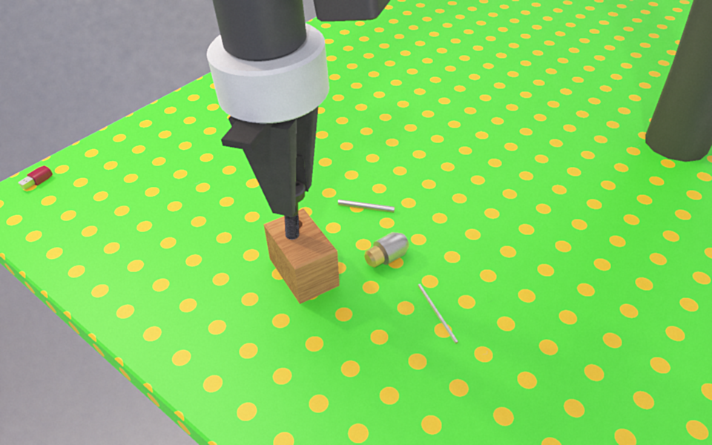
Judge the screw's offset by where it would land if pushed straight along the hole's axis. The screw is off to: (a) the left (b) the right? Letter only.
a

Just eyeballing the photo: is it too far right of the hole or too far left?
It's too far left.

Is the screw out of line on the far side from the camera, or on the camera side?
On the camera side, 15.1 mm.

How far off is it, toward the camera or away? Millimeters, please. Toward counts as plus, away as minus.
+15.1 mm

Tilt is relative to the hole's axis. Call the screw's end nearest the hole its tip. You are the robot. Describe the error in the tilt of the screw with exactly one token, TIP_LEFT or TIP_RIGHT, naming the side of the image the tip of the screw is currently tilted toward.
TIP_LEFT
